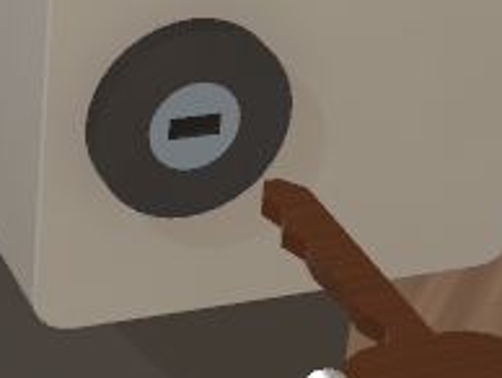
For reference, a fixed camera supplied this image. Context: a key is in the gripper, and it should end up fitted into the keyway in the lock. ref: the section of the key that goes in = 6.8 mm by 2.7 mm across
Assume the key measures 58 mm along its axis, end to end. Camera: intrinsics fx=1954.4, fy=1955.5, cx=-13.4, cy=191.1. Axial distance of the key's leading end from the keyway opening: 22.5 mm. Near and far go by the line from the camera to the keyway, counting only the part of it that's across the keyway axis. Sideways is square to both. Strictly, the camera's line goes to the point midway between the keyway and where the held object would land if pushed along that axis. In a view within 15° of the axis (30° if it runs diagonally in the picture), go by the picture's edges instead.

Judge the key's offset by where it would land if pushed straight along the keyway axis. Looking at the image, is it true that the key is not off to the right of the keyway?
No

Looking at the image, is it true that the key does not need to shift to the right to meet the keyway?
Yes

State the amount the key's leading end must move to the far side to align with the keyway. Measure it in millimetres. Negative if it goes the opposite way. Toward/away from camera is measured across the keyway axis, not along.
2.5

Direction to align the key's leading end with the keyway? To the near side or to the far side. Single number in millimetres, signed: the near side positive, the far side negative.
-2.5

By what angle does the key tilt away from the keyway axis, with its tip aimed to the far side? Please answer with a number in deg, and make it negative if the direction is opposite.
-3.1

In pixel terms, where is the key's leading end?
(270, 188)

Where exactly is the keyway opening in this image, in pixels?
(194, 126)

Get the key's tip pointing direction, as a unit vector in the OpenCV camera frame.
[-0.33, -0.53, 0.78]

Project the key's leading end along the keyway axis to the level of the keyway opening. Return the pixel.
(198, 103)

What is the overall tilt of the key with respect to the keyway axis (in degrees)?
3.1 degrees

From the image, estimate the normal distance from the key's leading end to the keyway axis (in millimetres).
3.3 mm
